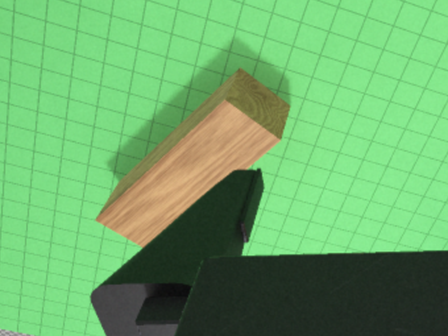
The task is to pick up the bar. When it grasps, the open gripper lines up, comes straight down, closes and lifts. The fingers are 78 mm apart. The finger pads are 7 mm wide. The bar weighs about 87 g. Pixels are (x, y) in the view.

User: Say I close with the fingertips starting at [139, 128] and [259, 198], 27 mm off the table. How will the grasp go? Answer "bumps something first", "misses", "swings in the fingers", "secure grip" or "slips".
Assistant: secure grip
